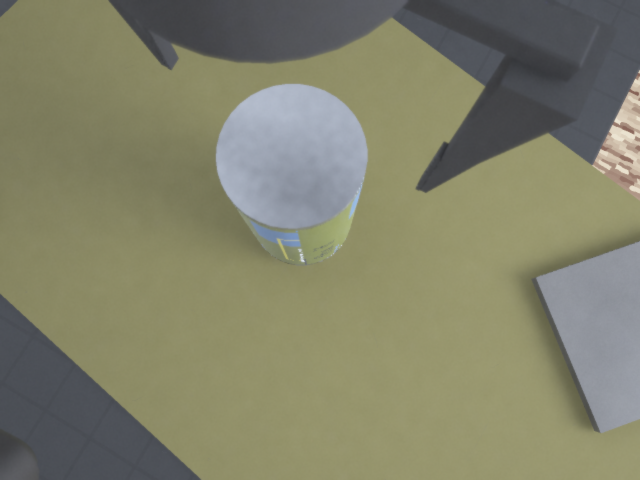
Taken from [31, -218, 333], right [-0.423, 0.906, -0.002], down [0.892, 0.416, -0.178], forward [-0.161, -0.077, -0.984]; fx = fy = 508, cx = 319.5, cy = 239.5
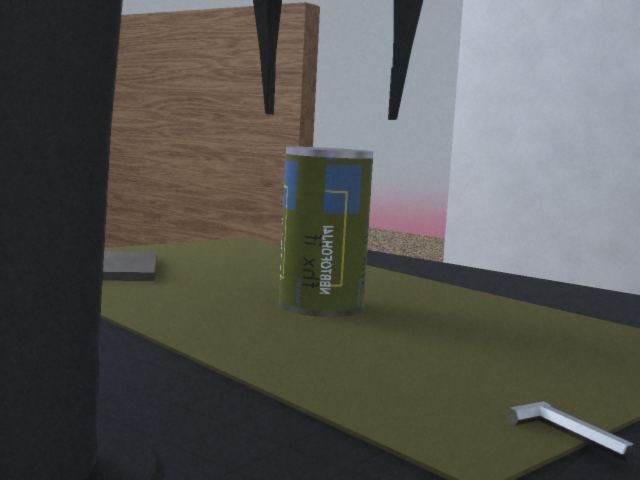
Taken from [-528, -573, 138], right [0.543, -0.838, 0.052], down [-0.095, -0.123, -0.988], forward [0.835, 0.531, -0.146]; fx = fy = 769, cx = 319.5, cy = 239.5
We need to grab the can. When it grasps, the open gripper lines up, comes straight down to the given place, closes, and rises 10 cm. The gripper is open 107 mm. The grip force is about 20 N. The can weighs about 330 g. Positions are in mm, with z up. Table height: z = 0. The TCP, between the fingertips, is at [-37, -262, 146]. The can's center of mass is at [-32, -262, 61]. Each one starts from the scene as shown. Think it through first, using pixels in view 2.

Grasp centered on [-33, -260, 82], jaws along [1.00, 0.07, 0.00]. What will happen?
Open fingertips: [288, 206] and [354, 197]
Their height above the table: 82 mm
Way in: clear.
The fingers overlap it by 40 mm from their tips.
Width at the pads: 65 mm
Once gripped, the pads press on it head-on.
Weight: about 330 g
Center of mass: [325, 228], 2 mm horizontally from the middle of where it's gripped
The pads can hold that.
Answer: It's held firmly, and lifts cleanly.

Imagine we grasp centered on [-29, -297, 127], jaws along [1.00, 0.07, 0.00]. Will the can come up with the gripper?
Open fingertips: [339, 144] and [400, 145]
Their height above the table: 127 mm
Way in: clear.
Between the pads: nothing. They close 5 mm short of it.
Answer: No

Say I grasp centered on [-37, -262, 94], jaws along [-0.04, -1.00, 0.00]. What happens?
Open fingertips: [268, 180] and [385, 193]
Their height above the table: 94 mm
Way in: clear.
The fingers overlap it by 28 mm from their tips.
Width at the pads: 65 mm
Once gripped, the pads press on it about 5° from head-on.
Weight: about 330 g
Center of mass: [325, 228], 5 mm horizontally from the middle of where it's gripped
The pads can hold that.
Answer: It's held firmly, and lifts cleanly.
